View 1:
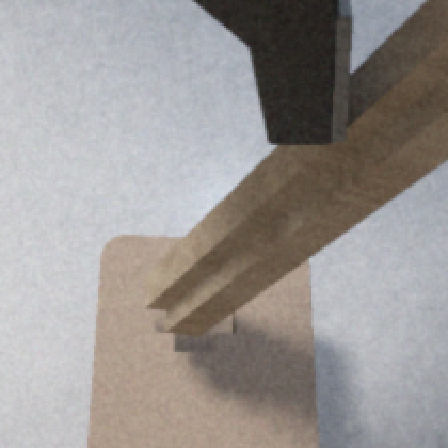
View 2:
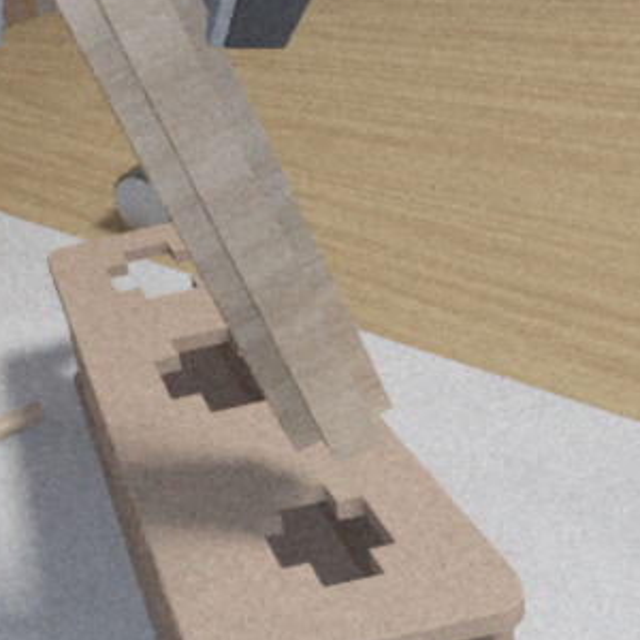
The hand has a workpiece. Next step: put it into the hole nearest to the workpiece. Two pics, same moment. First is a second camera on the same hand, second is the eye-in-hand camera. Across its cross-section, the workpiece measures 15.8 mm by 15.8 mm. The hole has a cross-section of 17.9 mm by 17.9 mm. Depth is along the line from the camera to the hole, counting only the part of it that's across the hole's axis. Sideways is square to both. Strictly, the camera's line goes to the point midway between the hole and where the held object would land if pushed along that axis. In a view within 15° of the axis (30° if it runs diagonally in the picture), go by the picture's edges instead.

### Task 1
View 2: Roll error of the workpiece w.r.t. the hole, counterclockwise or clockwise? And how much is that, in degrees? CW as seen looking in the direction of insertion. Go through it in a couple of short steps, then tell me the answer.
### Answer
Across its tip, its midline runs from (285, 434) to (379, 390)
Matched to the hole, that would run from (286, 435) to (379, 389)
So it's rolled about 2° clockwise
So: Clockwise, 2°

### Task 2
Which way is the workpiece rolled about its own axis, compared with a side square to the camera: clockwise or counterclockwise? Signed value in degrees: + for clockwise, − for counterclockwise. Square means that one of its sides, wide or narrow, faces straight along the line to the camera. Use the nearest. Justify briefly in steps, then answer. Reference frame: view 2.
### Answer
Across its tip, its midline runs from (285, 434) to (379, 390)
Square to the camera, that would run from (283, 429) to (383, 395)
So it's rolled about 7° counterclockwise
So: -7

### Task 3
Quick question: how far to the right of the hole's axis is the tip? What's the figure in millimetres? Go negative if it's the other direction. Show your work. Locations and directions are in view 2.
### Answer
Tip at (332, 412), hole at (323, 531)
Gap along the axis ≈ 19.5 mm
Pushed straight in, it lands at (346, 515)
Its miss has a component of 26.3 px right
Scale that way ≈ 6.97 px/mm
Offset = 26.3 / 6.97 = 3.8 mm
So: +3.8

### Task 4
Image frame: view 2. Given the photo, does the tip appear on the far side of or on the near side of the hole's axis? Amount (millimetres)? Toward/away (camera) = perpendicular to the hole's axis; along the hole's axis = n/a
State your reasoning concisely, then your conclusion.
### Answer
View 2: tip at (332, 412), hole at (323, 531)
View 1: tip at (183, 295), hole at (195, 311)
Let g be the gap along the axis, d the offset away from view 2's camera, and s the offset to the right in view 2
s ≈ 3.8 mm
In view 2 it looks 16.0 mm out along the axis: 0.7 g + 0.72 d - 0.01 s = 16.0
In view 1 it looks 1.7 mm out along the axis: 0.27 g - 0.96 d - 0.06 s = 1.7
Solving: g = 19.4 mm, d = 3.4 mm
So: Far side, 3.4 mm

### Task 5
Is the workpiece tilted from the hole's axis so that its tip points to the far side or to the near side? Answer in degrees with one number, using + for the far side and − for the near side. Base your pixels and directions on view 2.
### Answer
+11

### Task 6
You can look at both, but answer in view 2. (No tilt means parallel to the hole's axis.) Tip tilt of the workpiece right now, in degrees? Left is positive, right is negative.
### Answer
-13°

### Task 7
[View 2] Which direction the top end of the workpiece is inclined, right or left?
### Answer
It is inclined to the left.

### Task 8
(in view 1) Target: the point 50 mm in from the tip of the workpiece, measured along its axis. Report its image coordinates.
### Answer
(314, 186)

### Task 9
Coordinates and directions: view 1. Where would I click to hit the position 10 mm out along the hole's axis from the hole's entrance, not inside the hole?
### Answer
(201, 299)

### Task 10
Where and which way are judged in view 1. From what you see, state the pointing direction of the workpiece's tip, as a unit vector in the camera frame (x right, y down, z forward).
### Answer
[-0.49, 0.47, 0.73]

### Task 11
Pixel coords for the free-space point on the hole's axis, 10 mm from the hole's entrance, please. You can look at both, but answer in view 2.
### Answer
(315, 478)

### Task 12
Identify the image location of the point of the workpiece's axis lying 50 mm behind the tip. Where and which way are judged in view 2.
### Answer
(205, 160)

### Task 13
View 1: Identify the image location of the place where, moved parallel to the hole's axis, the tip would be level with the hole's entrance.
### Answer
(173, 319)

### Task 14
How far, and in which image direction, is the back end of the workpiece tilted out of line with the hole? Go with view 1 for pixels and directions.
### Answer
13° to the right

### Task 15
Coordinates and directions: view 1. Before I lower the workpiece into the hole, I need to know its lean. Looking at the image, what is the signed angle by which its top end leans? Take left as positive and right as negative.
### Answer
-13°

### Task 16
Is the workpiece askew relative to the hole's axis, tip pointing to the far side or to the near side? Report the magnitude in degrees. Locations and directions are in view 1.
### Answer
Near side, 11°

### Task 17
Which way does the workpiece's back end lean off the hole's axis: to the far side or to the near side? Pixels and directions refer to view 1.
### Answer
Far side
